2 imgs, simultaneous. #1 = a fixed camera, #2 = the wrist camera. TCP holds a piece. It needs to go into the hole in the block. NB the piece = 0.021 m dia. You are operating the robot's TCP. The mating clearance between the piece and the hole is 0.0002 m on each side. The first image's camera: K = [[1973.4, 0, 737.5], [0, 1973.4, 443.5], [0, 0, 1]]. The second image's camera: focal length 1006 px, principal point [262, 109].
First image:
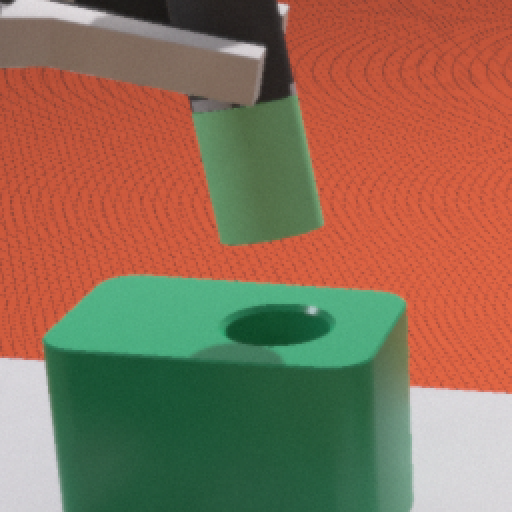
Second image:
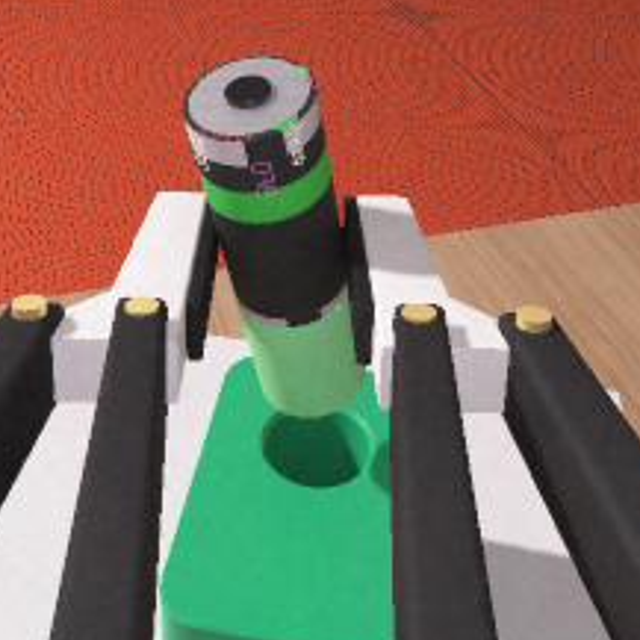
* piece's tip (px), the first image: [273, 234]
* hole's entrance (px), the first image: [277, 324]
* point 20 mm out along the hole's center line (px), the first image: [271, 232]
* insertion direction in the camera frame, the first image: [-0.04, 0.90, 0.43]
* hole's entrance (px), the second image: [318, 441]
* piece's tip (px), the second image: [312, 372]
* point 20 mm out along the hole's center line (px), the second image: [322, 368]
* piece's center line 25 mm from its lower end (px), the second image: [293, 288]
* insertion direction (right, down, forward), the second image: [-0.01, 0.88, 0.48]
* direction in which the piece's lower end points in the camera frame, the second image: [0.17, 0.77, 0.62]
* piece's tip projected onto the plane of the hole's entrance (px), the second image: [309, 441]
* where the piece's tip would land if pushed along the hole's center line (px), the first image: [278, 321]
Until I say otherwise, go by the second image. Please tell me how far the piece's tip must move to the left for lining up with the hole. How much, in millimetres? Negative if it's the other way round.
-2
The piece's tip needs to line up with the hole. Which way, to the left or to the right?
right
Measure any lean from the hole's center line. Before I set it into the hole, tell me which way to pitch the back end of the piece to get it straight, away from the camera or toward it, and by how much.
Away from the camera by 10.8°
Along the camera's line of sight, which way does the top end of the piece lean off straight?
Toward the camera
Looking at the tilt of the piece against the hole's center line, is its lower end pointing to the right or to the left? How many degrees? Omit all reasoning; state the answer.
9.6 deg right
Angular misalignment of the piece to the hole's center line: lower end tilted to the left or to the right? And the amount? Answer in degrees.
9.6 deg right
